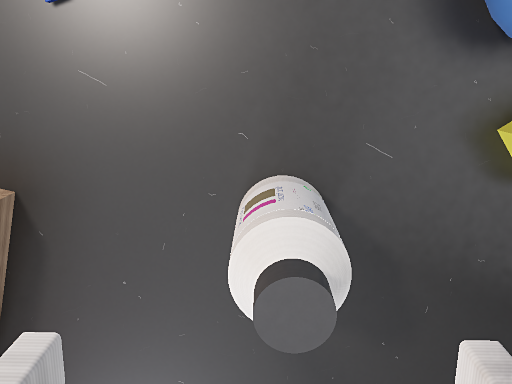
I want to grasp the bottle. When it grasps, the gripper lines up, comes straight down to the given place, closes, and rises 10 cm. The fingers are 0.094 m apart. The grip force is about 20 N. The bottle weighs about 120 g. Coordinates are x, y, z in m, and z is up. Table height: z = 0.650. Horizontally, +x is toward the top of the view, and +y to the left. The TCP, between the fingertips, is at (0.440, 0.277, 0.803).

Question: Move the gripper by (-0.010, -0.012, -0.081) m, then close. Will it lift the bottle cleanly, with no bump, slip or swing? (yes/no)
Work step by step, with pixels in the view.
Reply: Open fingertips: (175, 266) and (408, 270)
Their height above the table: 0.073 m
Way in: clear.
The fingers overlap it by 0.036 m from their tips.
Width at the pads: 0.048 m
Once gripped, the pads press on it head-on.
Weight: about 120 g
Center of mass: (286, 249), 0.001 m horizontally from the middle of where it's gripped
The pads can hold that.
Answer: yes

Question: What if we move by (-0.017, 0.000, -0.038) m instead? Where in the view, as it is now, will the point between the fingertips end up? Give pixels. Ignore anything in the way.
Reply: (260, 342)
